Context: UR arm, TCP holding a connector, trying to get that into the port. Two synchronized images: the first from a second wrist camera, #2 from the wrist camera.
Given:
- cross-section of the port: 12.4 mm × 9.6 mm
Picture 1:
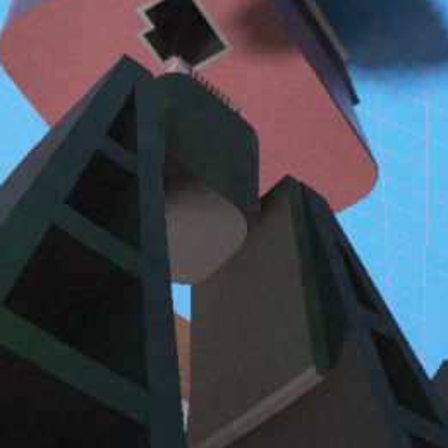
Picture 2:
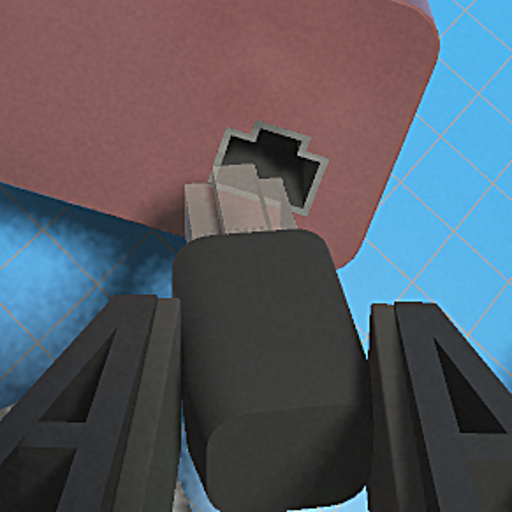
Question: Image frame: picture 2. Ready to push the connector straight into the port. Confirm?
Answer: Not yet. Swing the connector's tail end 11 degrees left and 2 degrees toward the camera, pivoting on its tip. Roll it 17 degrees clockwise, as seen from its tail end. Shift the connector 3.9 mm right and 2.7 mm away from the camera. Then push it straight in.
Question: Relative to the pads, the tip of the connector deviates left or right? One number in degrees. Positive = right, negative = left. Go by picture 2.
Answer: -10
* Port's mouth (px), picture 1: (185, 29)
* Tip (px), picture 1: (194, 97)
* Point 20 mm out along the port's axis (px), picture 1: (190, 92)
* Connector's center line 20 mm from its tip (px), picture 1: (184, 151)
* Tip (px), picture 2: (232, 203)
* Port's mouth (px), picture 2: (267, 172)
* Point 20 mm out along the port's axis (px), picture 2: (260, 256)
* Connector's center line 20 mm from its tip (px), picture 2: (257, 312)
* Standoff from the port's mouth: 13.3 mm
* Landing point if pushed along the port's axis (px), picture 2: (239, 151)
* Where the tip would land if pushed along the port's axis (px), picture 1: (190, 56)
